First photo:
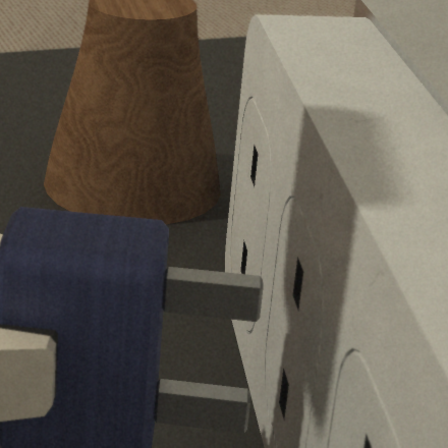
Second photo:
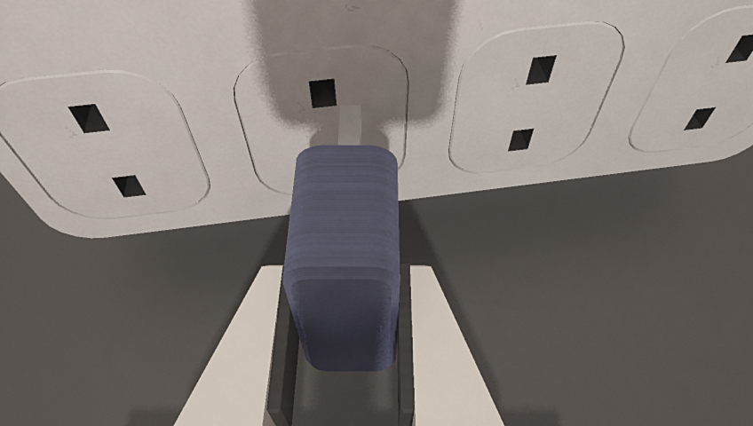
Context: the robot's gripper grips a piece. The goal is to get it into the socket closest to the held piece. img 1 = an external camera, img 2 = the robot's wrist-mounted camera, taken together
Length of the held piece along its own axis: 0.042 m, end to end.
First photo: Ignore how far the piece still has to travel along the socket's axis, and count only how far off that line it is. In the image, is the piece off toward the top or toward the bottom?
Bottom
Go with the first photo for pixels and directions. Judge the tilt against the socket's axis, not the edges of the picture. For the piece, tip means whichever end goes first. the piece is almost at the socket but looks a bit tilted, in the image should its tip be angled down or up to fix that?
its tip should be angled up.
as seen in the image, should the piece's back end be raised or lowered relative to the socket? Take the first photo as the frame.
it should be lowered.
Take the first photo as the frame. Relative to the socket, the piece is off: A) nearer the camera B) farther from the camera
A
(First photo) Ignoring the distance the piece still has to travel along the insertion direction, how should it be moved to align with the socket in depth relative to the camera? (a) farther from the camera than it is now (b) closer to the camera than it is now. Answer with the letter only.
a
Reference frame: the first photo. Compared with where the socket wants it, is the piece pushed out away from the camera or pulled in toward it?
Pulled in
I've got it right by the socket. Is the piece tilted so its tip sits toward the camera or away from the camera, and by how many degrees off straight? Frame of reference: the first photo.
Tip toward the camera, 8°
